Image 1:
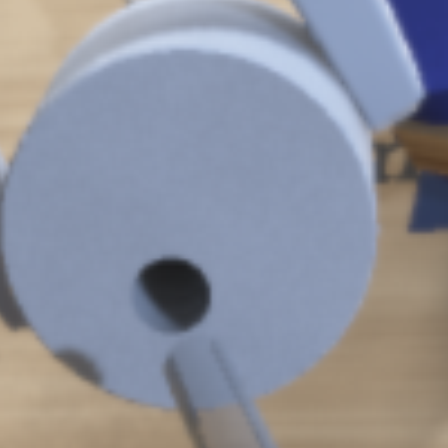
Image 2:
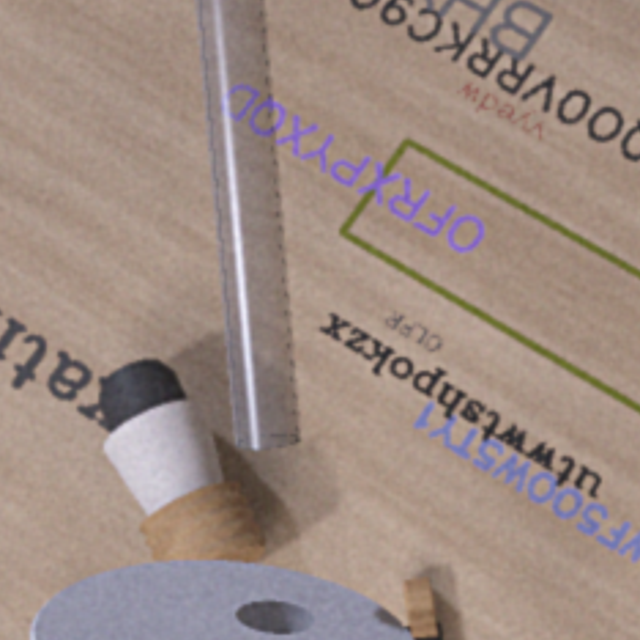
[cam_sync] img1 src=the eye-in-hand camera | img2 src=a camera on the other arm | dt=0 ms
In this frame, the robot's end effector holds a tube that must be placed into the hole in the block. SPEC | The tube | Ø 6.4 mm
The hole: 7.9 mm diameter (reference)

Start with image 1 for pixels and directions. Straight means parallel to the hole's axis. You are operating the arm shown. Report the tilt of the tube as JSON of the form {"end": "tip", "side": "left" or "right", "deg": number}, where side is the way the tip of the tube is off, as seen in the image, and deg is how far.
{"end": "tip", "side": "left", "deg": 11}

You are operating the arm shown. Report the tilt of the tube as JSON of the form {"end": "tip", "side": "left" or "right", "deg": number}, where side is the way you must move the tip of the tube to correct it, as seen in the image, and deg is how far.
{"end": "tip", "side": "right", "deg": 11}

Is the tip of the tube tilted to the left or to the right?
The tip is tilted to the left.

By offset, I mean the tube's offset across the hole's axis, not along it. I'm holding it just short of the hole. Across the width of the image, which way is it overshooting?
To the right.

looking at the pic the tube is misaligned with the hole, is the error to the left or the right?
to the right

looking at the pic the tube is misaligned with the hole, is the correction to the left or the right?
to the left

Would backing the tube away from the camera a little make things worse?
Yes
